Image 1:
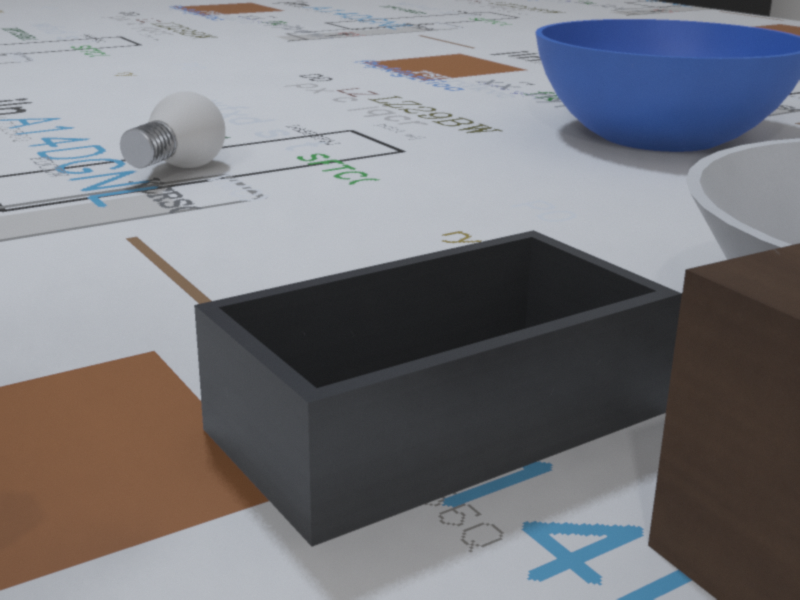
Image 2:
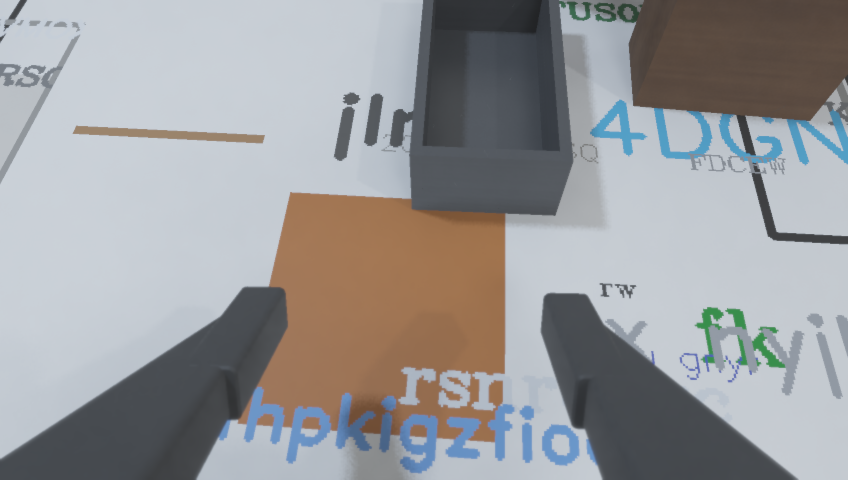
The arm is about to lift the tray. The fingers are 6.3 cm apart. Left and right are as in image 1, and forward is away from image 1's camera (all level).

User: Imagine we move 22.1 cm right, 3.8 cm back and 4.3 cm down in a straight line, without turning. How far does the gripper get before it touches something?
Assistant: About 8.5 cm
